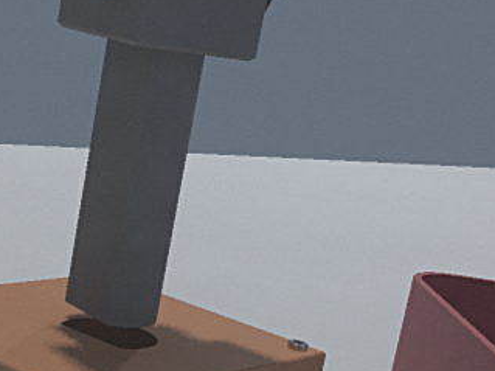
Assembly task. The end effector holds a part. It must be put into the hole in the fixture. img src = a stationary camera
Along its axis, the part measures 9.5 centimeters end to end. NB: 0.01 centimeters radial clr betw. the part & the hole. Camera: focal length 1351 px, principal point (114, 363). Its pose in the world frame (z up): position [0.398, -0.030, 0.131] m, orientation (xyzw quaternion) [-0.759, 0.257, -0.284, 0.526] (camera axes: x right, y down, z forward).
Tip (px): (108, 312)
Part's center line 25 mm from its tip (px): (125, 213)
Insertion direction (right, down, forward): [-0.16, 0.94, 0.29]
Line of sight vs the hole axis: 75 degrees
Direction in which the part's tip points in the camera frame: [-0.17, 0.95, 0.28]
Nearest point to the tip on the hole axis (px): (111, 318)
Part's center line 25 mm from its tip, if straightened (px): (124, 214)
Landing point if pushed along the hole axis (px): (106, 327)

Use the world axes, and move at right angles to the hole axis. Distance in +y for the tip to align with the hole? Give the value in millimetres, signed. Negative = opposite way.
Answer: -4.2

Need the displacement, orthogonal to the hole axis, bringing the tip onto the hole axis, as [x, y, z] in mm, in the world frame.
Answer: [-3.1, -4.2, 0.0]

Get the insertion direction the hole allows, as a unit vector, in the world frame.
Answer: [0.00, 0.00, -1.00]

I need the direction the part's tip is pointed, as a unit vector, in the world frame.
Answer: [-0.01, 0.00, -1.00]

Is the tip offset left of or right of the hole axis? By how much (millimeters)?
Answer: 0.9 mm left

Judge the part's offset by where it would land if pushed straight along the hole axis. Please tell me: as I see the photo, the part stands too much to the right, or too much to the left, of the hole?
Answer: Too much to the left

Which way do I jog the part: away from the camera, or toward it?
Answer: toward

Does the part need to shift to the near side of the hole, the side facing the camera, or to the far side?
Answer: near

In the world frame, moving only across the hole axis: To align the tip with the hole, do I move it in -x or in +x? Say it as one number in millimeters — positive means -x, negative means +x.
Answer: +3.1

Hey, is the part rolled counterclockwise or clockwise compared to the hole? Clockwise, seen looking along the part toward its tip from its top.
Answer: Clockwise
